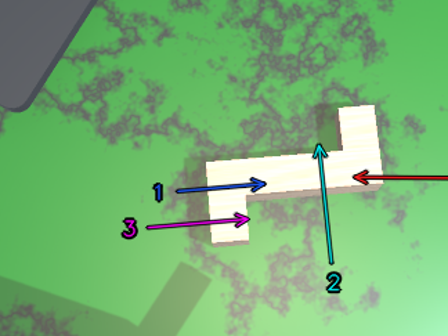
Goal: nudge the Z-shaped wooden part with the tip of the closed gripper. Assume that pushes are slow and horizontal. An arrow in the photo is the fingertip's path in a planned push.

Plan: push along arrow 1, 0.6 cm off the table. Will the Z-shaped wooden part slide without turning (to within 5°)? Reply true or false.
true
